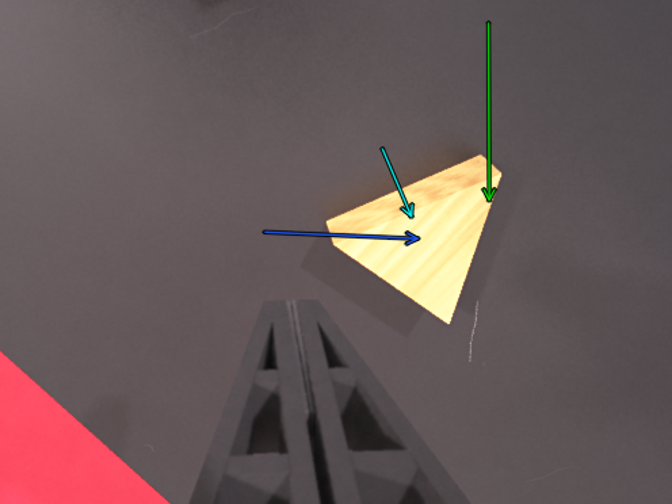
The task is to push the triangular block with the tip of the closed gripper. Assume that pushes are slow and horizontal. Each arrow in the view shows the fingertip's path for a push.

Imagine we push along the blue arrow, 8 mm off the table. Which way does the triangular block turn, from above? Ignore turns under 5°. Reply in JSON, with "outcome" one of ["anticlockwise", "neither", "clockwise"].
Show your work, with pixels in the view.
The push goes from (264, 232) to (417, 238).
In the view, it goes mostly right.
The center of mass is at (420, 238).
The push's line passes through the center of mass.
Pushing right, through the center of mass, slides it with almost no turn.
Answer: {"outcome": "neither"}
